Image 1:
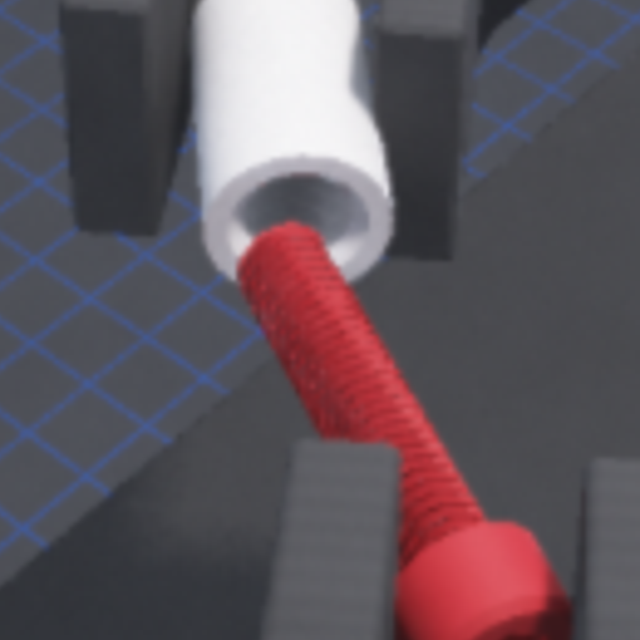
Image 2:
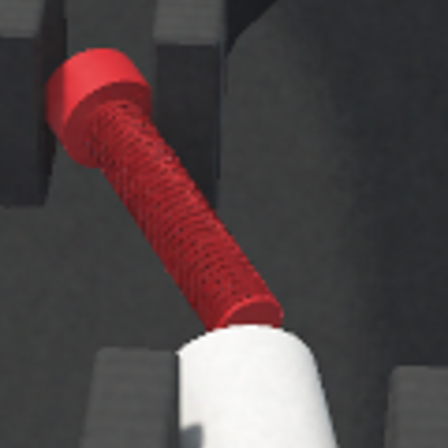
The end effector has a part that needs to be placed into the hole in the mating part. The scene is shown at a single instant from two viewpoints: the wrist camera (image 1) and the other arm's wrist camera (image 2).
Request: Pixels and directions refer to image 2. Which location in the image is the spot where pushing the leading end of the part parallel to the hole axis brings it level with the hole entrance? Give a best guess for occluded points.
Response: [259, 369]
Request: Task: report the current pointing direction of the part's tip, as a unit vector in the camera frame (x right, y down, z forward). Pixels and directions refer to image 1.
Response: [-0.42, -0.55, 0.72]
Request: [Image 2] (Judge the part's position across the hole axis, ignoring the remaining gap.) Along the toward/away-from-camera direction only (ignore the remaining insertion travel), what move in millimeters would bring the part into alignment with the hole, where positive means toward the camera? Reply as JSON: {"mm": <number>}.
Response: {"mm": -0.9}
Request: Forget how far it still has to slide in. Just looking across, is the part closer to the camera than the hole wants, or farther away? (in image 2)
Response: closer
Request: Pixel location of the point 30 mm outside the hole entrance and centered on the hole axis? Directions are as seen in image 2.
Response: [185, 133]
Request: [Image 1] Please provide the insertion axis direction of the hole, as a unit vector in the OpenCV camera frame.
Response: [-0.15, -0.57, 0.81]
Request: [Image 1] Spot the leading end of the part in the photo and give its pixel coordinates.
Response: [278, 259]
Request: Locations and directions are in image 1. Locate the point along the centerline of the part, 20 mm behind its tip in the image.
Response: [405, 484]
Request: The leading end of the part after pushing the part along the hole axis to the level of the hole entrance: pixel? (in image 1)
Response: [273, 213]
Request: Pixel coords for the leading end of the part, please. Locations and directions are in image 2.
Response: [250, 328]
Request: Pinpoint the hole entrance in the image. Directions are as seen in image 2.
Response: [238, 383]
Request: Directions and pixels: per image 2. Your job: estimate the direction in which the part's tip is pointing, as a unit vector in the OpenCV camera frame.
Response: [0.45, 0.50, -0.74]
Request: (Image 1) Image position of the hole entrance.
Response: [298, 226]
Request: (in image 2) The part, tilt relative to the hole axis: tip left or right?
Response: right
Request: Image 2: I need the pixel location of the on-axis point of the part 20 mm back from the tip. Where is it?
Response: [147, 176]
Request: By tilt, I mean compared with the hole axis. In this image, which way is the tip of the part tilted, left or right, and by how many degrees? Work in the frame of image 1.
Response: Left, 17 degrees
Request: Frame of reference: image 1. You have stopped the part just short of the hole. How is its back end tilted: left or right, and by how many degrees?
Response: Right, 17°
